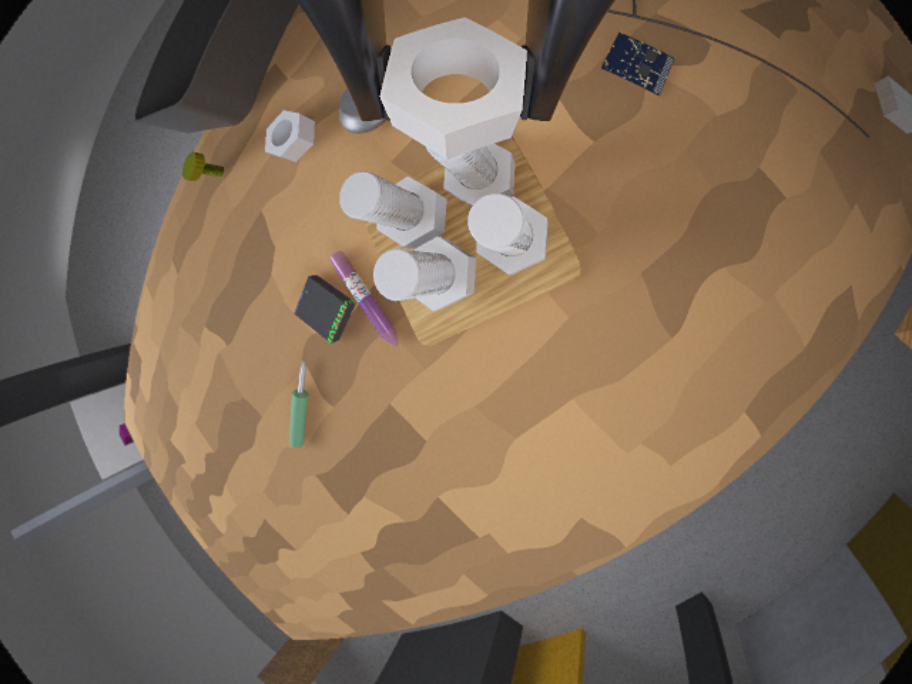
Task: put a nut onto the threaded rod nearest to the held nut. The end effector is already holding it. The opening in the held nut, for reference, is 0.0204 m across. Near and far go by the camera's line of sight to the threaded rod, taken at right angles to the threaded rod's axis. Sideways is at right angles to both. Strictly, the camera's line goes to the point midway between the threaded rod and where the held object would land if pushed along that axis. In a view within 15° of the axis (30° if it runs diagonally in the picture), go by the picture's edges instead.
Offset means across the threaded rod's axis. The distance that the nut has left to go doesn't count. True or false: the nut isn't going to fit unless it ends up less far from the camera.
False
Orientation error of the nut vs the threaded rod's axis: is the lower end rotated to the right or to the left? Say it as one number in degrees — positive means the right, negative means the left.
-14
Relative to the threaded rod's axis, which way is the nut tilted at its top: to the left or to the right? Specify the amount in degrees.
Right, 14 degrees
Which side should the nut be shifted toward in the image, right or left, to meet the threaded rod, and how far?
Left, 8.0 mm
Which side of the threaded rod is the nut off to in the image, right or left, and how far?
Right, 8.0 mm
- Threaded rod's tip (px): [449, 136]
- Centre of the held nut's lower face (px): [455, 102]
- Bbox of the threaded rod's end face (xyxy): [425, 114, 473, 158]
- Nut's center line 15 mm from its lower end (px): [455, 73]
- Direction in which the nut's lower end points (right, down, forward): [0.00, -0.18, 0.98]
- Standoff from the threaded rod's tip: 28.3 mm
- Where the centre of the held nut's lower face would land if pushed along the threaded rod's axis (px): [478, 138]
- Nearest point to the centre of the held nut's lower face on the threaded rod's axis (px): [419, 101]
